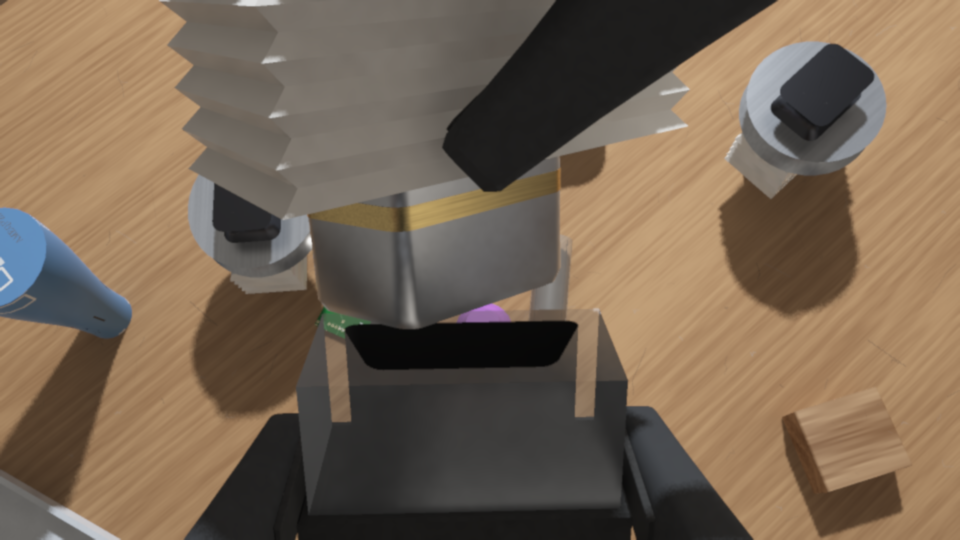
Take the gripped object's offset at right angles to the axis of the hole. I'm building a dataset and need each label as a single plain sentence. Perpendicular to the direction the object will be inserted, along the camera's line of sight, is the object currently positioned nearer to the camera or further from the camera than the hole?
It is positioned nearer to the camera.
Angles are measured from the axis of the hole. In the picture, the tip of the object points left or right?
right
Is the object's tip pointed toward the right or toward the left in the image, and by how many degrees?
Toward the right, 2°
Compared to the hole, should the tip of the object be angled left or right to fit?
Left.
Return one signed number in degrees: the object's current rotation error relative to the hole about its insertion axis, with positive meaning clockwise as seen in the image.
-35
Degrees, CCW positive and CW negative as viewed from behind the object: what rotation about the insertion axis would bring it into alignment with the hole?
-35°
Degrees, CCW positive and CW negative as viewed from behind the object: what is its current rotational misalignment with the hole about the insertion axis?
35°
